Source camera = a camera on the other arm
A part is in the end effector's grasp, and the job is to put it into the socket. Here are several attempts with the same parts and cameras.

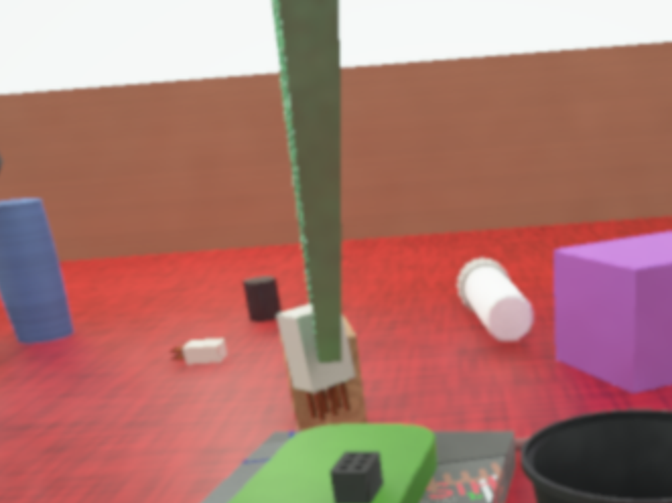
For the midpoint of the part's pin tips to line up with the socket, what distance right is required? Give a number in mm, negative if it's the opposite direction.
3.9
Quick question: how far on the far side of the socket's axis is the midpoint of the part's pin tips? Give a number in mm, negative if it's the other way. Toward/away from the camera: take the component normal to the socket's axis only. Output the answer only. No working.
1.6
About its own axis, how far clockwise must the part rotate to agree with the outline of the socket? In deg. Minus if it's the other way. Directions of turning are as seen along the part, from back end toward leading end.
-37
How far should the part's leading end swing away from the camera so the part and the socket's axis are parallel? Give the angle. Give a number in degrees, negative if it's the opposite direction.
2
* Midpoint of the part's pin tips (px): (331, 414)
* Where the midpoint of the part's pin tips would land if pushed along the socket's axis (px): (338, 460)

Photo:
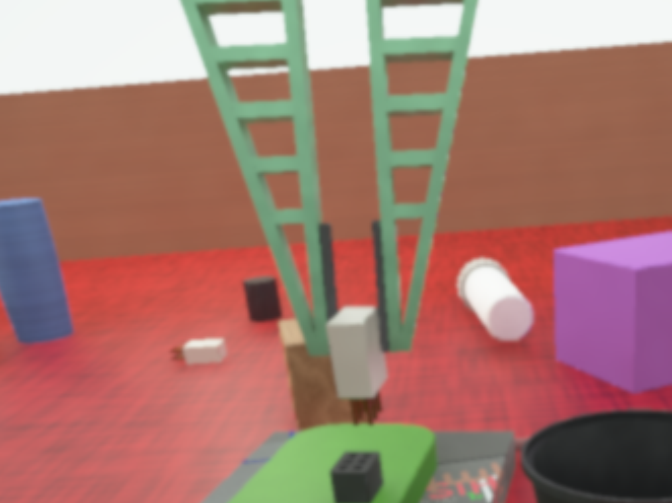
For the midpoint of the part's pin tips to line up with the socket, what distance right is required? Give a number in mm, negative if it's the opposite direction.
-4.3
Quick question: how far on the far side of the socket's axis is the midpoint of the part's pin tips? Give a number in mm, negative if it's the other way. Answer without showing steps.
-0.7
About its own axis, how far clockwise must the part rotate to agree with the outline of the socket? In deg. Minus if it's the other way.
-1
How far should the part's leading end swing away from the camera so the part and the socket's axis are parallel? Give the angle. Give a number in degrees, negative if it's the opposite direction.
-4
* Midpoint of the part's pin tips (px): (368, 418)
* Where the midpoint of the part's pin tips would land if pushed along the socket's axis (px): (373, 460)

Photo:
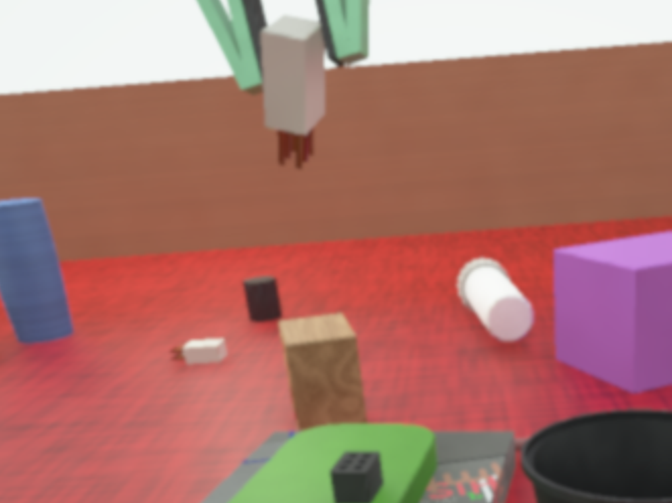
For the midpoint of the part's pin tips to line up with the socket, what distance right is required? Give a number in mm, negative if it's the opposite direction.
3.4
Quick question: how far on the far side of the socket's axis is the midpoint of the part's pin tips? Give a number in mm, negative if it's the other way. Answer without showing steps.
1.3
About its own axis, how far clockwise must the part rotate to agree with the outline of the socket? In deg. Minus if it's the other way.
0
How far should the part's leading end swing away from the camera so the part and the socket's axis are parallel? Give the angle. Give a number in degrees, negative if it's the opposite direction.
-21
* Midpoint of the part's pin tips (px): (296, 159)
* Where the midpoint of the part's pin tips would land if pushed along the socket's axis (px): (340, 461)

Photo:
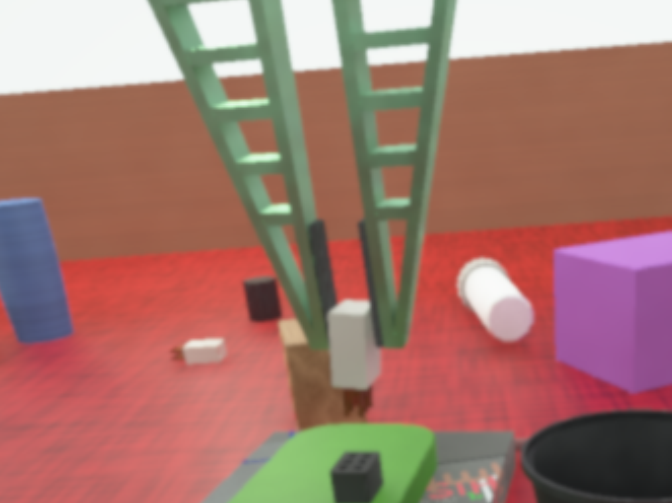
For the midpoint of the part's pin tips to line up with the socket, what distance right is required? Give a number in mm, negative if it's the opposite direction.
-2.4
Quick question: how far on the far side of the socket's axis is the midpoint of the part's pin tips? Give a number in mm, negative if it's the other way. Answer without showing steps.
2.7
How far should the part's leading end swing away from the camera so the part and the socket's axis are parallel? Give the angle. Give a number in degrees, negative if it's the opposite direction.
-2
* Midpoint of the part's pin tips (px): (358, 411)
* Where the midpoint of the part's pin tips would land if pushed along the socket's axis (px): (364, 455)

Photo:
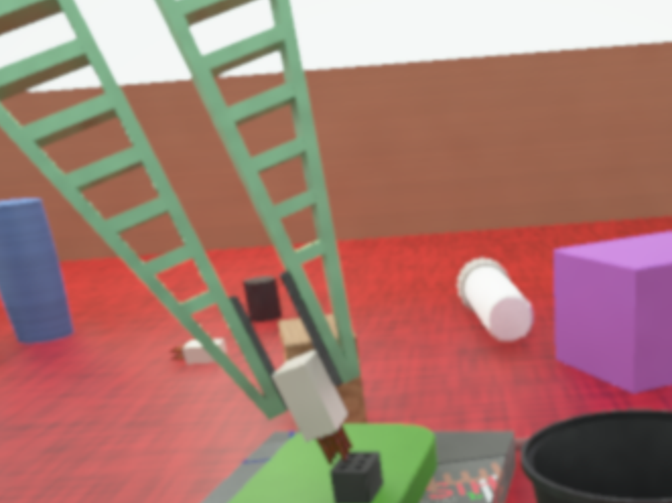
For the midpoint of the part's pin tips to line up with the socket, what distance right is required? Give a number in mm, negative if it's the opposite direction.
3.0
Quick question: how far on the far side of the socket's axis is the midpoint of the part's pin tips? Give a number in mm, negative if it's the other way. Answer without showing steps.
1.9
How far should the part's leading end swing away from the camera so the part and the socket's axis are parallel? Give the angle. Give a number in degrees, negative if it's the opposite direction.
6
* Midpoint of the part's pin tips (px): (341, 456)
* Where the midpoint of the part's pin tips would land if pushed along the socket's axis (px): (341, 460)

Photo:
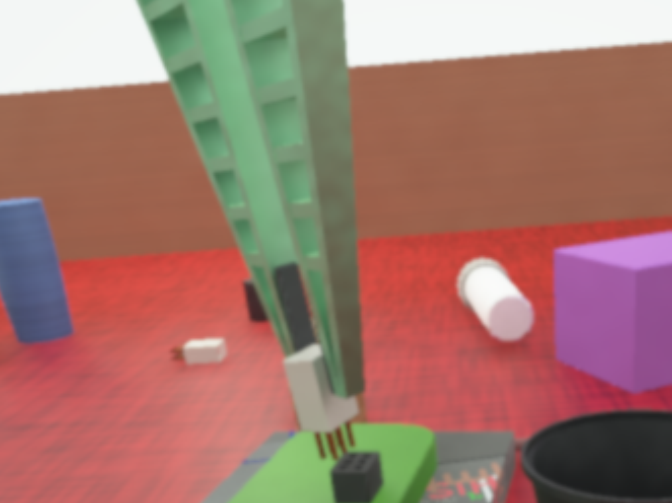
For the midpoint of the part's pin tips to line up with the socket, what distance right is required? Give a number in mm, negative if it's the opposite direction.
3.6
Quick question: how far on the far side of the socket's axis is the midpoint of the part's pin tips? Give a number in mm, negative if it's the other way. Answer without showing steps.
-0.2
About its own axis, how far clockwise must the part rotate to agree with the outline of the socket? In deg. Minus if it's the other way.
-17
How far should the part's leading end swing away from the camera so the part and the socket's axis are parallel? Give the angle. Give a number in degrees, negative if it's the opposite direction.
1
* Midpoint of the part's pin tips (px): (338, 452)
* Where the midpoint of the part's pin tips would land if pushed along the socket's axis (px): (340, 463)

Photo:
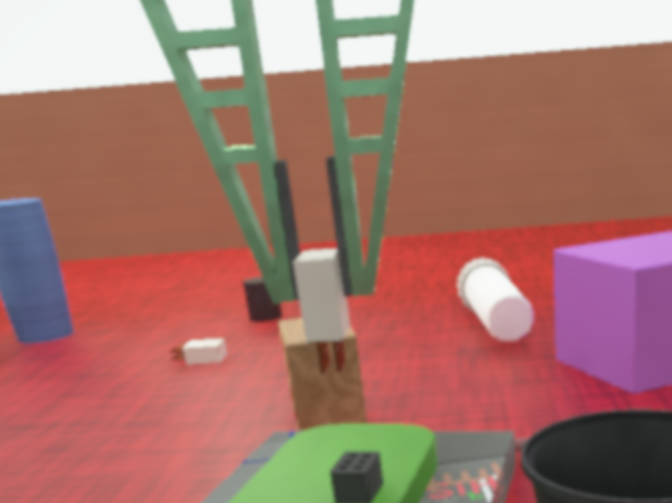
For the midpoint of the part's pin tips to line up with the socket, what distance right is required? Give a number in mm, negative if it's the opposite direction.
1.9
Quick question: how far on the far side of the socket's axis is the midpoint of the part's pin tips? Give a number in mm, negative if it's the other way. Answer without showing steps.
-1.9
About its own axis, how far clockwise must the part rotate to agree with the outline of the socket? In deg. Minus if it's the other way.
11
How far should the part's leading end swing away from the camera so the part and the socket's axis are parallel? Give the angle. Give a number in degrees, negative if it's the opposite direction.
0
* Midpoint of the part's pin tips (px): (333, 367)
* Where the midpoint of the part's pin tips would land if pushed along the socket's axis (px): (347, 465)

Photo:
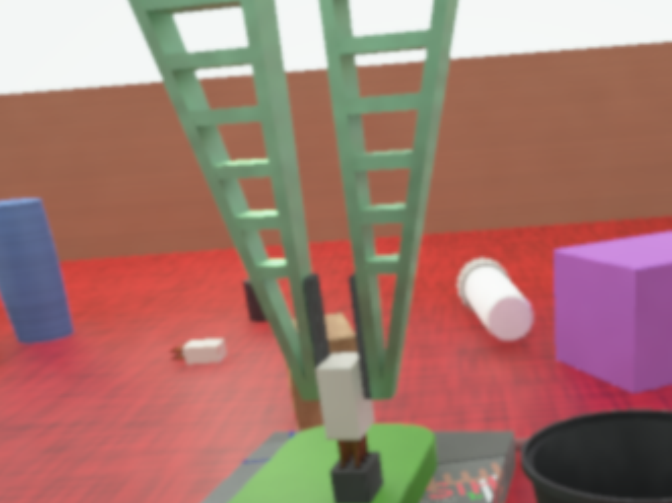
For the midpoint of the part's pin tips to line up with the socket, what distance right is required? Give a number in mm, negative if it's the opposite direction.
0.0
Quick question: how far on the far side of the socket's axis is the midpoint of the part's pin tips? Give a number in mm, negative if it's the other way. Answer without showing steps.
0.0
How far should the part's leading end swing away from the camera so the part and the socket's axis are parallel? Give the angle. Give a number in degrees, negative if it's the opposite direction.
0
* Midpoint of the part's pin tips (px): (355, 460)
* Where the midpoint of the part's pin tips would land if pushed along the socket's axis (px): (355, 461)
